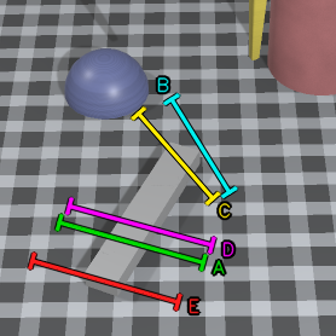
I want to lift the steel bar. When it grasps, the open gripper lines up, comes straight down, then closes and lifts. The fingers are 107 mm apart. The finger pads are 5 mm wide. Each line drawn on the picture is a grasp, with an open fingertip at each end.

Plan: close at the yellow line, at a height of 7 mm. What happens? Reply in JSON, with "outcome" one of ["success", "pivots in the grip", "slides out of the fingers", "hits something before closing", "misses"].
{"outcome": "slides out of the fingers"}
